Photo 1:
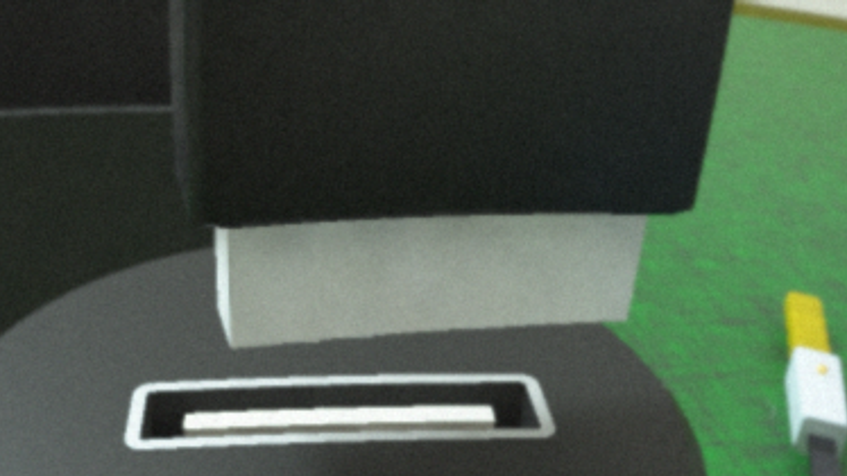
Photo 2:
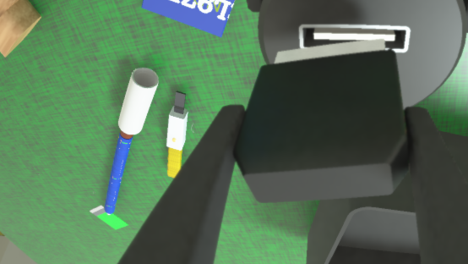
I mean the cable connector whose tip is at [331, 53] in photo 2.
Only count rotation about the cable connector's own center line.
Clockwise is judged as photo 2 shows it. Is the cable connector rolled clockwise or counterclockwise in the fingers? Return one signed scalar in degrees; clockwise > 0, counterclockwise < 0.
-10

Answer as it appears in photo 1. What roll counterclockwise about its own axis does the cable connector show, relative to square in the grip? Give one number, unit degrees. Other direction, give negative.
10

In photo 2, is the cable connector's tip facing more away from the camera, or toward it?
away

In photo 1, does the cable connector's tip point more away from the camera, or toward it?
away
